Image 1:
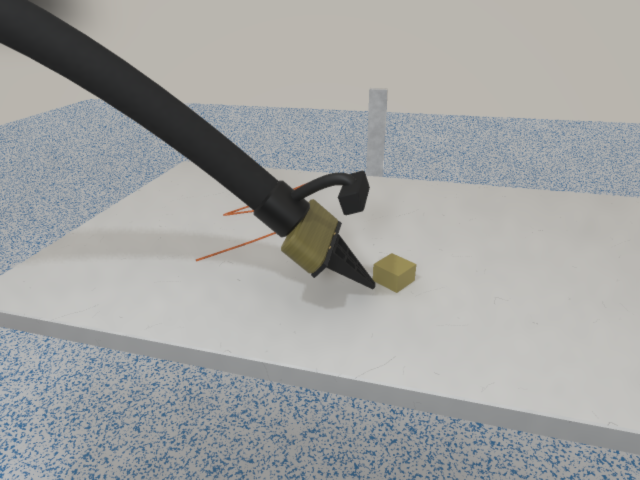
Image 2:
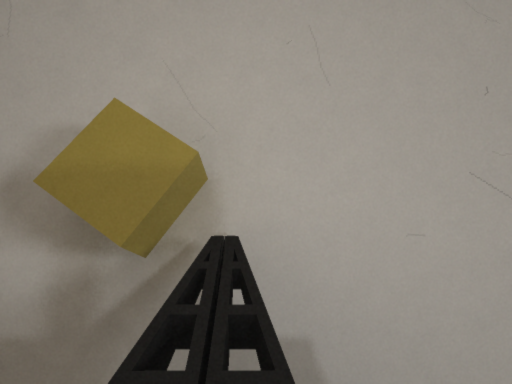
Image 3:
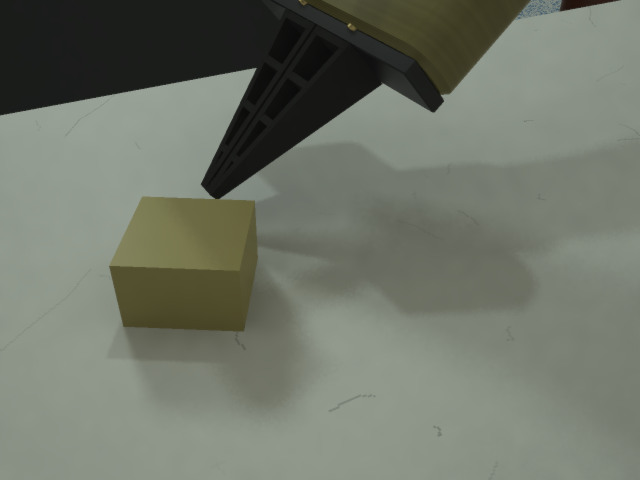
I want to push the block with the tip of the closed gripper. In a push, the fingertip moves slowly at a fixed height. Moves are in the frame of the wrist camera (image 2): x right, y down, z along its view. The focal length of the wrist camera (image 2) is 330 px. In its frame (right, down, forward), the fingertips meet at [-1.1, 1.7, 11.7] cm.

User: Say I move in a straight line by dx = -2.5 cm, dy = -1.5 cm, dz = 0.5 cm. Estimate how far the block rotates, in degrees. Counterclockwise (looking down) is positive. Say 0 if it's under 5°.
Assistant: 0
